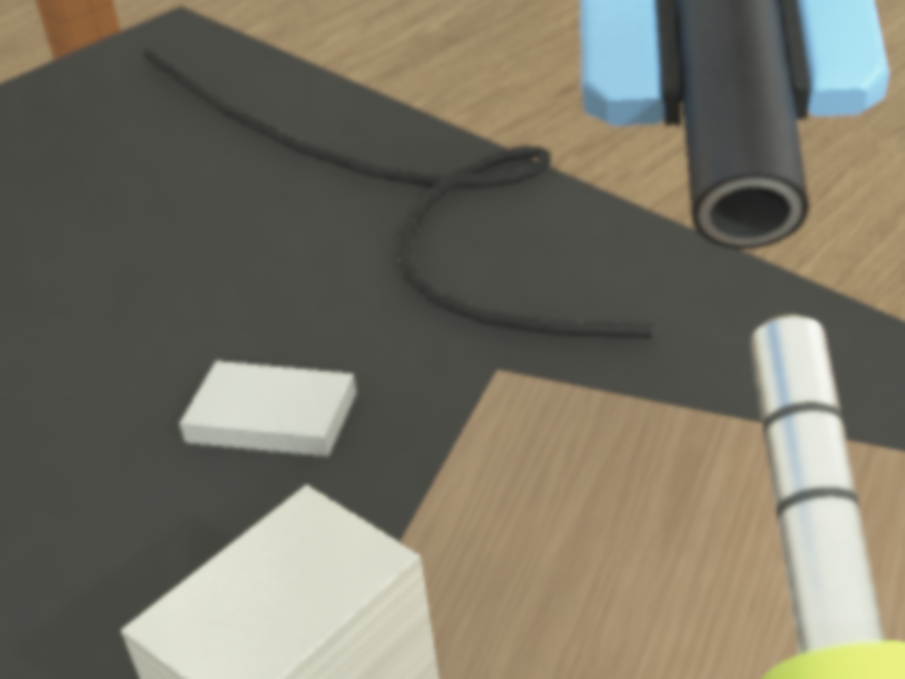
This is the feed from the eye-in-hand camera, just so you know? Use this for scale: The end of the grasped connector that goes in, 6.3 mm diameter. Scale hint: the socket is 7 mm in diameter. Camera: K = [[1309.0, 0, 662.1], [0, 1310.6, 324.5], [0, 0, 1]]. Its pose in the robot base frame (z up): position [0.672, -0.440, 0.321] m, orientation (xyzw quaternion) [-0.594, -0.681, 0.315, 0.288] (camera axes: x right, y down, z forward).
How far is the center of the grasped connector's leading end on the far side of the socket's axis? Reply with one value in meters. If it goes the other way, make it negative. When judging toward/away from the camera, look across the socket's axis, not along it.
0.005

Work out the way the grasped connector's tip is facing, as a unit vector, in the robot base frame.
[-0.94, -0.22, 0.26]

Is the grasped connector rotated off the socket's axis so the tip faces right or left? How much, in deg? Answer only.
3° left

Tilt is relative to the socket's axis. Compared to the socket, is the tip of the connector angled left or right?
Left.

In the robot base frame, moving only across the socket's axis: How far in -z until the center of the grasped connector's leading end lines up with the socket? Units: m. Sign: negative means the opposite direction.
-0.004

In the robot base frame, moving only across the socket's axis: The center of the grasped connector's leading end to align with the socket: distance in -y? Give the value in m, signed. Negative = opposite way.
0.002

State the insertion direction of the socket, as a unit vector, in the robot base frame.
[-0.95, -0.18, 0.27]
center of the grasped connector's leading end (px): [785, 330]
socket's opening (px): [750, 212]
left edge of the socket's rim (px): [709, 217]
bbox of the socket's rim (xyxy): [709, 185, 791, 238]
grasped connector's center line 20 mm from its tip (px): [824, 547]
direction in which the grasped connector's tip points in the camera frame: [-0.09, -0.82, 0.57]
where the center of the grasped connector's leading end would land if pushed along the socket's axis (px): [774, 242]
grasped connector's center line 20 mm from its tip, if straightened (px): [812, 548]
